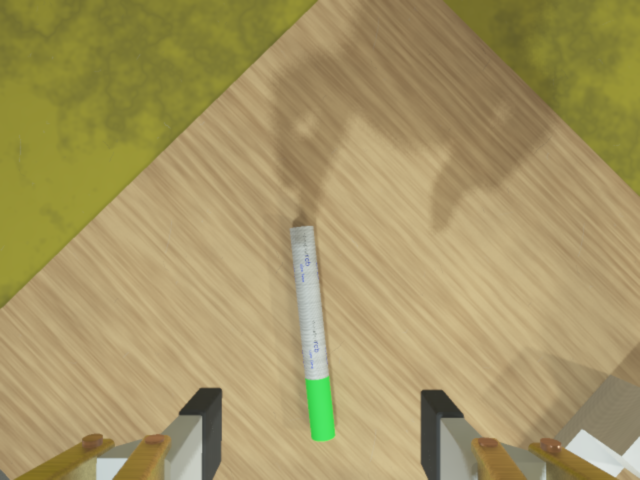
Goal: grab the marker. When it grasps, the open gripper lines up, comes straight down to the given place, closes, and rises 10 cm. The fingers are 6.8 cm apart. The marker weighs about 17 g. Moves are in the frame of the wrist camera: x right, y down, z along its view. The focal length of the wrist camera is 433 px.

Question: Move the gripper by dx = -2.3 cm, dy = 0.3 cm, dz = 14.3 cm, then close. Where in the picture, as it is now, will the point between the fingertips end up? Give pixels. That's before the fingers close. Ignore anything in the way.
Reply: (286, 340)

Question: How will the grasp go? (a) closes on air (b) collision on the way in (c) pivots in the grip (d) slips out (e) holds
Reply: e
